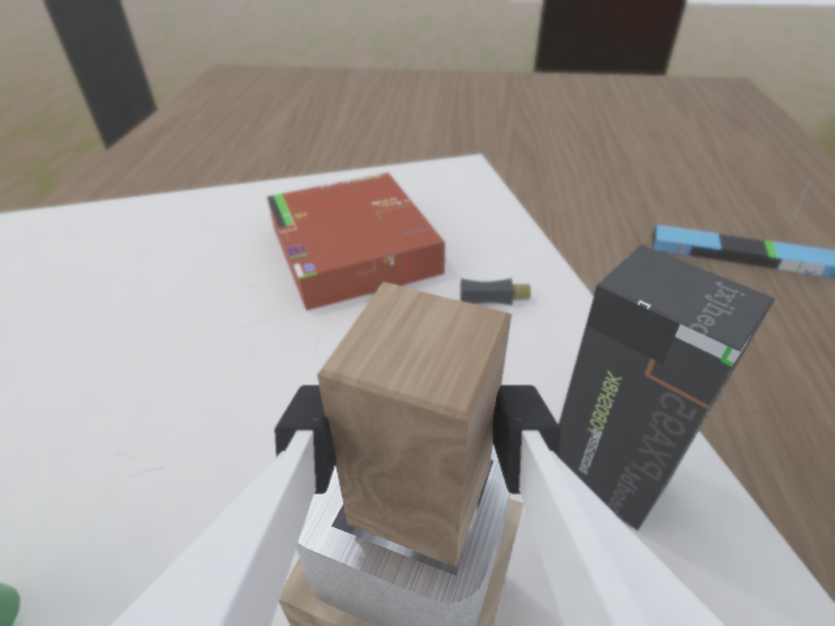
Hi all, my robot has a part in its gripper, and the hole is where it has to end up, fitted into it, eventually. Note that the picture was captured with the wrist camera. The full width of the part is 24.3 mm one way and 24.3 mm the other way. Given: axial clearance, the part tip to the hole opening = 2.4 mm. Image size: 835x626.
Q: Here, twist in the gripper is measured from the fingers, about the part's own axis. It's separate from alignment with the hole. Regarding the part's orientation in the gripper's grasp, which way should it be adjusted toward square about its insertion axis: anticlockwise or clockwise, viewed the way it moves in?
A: Anticlockwise
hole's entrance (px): (416, 491)
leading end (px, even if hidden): (421, 496)
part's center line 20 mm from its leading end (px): (421, 444)
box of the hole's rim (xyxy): [330, 424, 494, 575]
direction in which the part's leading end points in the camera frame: [0.01, 0.75, 0.66]
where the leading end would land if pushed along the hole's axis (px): (421, 501)
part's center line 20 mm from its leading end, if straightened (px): (421, 444)
